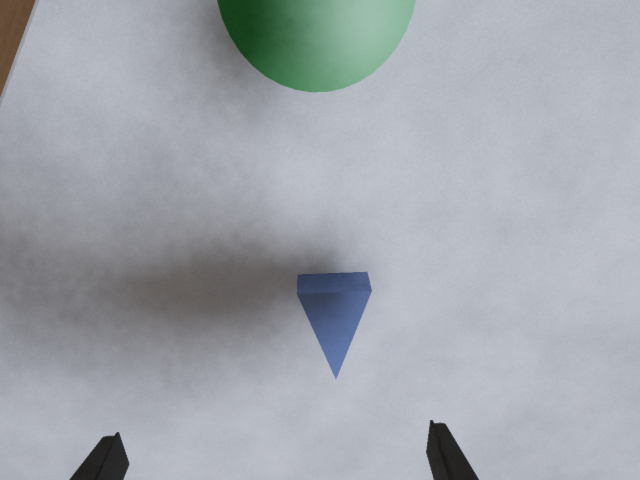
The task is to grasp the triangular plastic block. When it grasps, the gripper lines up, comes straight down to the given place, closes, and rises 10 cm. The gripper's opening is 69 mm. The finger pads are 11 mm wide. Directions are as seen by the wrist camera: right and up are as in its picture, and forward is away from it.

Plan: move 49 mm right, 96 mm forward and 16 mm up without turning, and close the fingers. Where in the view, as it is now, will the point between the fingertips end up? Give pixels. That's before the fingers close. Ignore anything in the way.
[406, 305]

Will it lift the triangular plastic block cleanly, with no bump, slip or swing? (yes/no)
no
